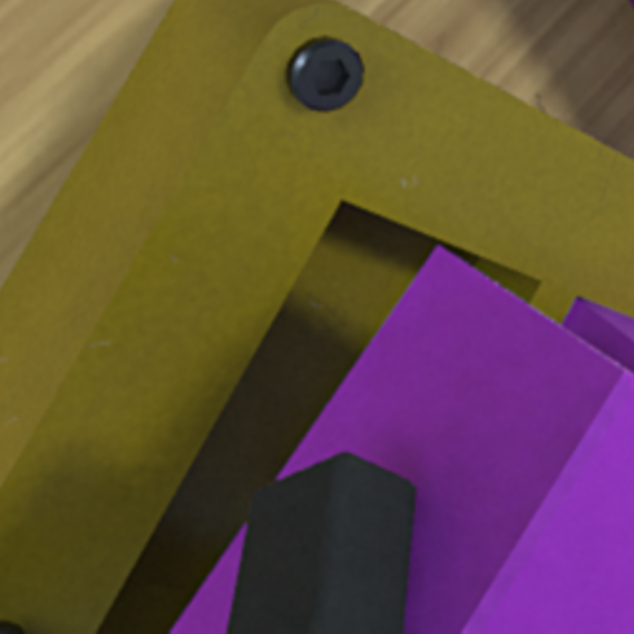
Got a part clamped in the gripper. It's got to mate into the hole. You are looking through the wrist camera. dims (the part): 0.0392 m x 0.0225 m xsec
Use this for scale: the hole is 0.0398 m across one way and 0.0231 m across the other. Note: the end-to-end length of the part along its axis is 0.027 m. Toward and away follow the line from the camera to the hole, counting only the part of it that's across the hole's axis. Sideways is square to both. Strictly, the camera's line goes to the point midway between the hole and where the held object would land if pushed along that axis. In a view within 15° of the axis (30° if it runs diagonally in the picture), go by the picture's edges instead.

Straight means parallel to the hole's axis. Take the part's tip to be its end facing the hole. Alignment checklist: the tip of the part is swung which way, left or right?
left

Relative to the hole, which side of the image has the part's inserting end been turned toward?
Left

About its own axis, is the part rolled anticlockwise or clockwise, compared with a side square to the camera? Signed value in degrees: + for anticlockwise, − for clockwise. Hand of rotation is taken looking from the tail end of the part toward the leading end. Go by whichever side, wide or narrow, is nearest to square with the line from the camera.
18

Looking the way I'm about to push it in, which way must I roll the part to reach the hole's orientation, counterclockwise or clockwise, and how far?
Counterclockwise, 9°.

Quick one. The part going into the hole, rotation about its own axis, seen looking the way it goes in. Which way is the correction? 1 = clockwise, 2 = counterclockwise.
2

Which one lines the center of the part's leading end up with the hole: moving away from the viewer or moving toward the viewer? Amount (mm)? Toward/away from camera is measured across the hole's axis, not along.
0.0 mm

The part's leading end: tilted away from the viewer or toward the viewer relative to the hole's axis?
Away

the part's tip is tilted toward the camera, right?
no

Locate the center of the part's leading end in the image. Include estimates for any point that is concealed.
[388, 517]

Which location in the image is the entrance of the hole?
[335, 447]

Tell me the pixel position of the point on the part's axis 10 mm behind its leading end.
[445, 583]

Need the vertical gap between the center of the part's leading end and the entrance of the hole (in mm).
11.1

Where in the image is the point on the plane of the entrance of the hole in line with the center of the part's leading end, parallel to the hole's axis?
[335, 447]

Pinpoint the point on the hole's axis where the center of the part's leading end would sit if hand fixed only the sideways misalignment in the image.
[388, 517]
